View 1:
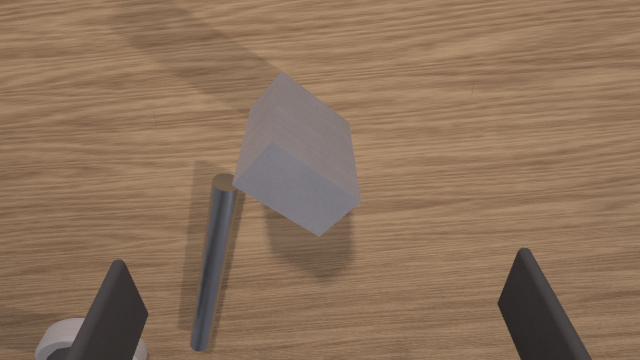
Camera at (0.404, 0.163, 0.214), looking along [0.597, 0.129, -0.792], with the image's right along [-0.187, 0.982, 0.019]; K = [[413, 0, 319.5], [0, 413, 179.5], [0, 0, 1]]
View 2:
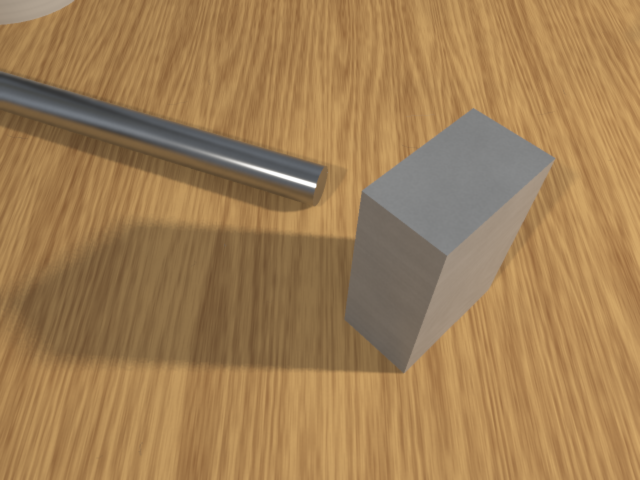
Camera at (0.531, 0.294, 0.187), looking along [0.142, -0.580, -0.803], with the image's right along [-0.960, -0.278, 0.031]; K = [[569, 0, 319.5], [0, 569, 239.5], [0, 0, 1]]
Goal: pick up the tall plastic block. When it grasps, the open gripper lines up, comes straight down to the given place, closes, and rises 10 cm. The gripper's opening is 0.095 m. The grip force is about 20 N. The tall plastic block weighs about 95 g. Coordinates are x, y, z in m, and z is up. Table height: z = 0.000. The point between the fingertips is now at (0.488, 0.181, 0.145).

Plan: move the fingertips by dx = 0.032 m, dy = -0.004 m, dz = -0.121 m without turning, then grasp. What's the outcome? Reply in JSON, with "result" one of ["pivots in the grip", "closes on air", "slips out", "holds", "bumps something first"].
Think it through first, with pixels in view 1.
Open fingertips: (209, 139) and (386, 134)
Their height above the table: 0.024 m
Way in: clear.
The fingers overlap it by 0.047 m from their tips.
Width at the pads: 0.056 m
Once gripped, the pads press on it head-on.
Weight: about 95 g
Center of mass: (299, 149), 0.000 m horizontally from the middle of where it's gripped
The pads can hold that.
Answer: {"result": "holds"}

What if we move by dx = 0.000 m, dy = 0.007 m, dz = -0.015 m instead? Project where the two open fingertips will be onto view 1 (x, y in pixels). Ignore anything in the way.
(180, 247) and (509, 238)

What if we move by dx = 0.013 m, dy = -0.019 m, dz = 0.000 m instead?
(70, 310) and (419, 300)
